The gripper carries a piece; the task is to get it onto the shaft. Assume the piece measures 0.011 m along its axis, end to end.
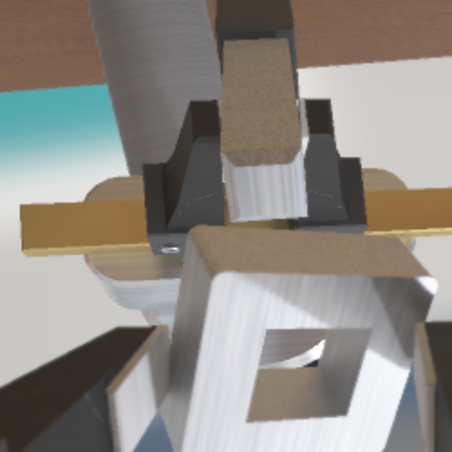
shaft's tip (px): [266, 190]
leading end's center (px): [280, 325]
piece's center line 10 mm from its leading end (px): [306, 370]
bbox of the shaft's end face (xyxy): [234, 163, 295, 216]
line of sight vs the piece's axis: 39 deg
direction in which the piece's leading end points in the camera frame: [-0.43, -0.56, 0.71]
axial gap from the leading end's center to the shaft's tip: 32.8 mm
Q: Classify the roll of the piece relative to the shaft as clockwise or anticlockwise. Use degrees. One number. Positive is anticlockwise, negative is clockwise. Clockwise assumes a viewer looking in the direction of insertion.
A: -17
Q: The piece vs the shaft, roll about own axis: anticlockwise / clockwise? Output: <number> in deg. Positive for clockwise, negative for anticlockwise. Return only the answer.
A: 17
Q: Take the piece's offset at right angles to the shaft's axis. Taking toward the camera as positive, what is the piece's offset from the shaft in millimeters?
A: -2.1 mm
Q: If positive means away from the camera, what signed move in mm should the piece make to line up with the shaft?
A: -2.1 mm
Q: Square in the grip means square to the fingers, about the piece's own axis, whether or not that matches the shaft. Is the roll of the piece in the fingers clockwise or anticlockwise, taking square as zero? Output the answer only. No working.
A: clockwise
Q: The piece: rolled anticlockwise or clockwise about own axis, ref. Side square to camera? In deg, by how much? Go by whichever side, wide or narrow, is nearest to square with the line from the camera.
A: 36 deg clockwise
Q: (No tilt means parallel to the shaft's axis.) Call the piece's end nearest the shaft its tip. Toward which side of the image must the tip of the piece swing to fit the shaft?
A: Right
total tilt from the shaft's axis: 16 deg
